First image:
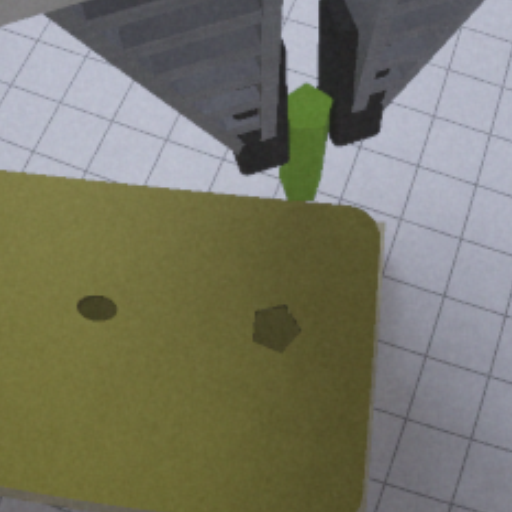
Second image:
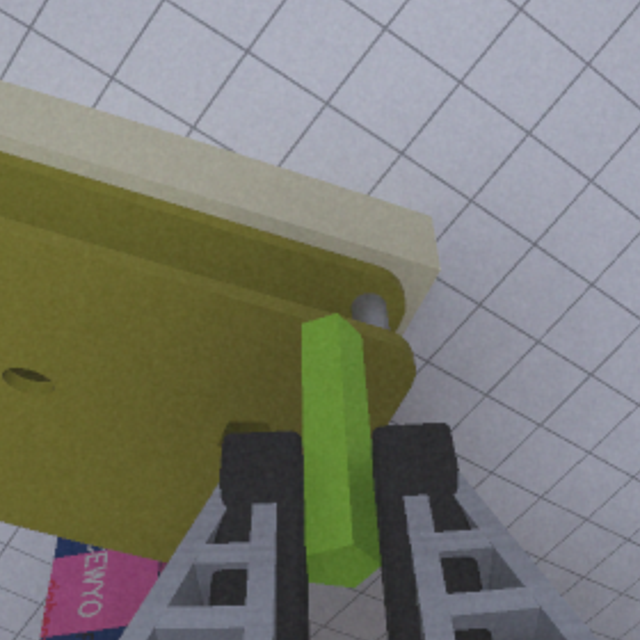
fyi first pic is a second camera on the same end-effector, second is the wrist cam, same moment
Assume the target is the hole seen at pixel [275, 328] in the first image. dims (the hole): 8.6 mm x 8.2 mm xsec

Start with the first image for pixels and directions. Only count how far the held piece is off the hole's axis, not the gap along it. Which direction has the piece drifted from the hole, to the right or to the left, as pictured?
It has drifted to the right.

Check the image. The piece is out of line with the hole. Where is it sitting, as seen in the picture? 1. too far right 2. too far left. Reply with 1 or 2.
1

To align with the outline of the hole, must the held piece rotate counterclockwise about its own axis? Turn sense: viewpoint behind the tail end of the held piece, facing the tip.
no

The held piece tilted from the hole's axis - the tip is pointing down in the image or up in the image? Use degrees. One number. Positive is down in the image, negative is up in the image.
0

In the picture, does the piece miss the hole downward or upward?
It misses upward in the picture.

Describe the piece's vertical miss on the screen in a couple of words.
Too far up
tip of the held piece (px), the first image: [300, 184]
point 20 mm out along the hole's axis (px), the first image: [275, 305]
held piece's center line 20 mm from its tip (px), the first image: [304, 141]
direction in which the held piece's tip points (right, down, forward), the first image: [-0.03, 0.41, 0.91]
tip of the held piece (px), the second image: [328, 337]
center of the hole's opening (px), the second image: [248, 439]
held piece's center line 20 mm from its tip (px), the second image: [335, 465]
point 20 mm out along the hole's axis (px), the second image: [244, 558]
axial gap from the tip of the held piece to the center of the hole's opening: 4 mm
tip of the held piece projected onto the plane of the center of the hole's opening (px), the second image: [327, 314]
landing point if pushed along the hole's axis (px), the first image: [299, 192]
